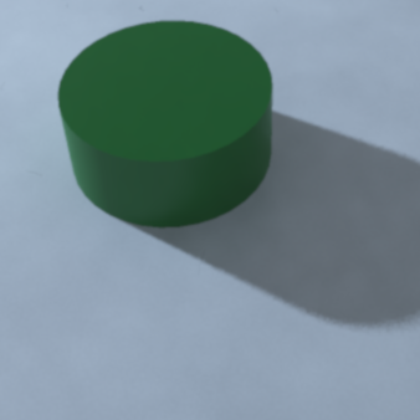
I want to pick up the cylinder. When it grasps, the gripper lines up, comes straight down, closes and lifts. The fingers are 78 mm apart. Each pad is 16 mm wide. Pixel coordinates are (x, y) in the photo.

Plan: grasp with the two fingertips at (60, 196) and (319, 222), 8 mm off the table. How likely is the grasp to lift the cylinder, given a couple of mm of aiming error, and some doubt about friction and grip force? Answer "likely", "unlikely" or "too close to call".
unlikely
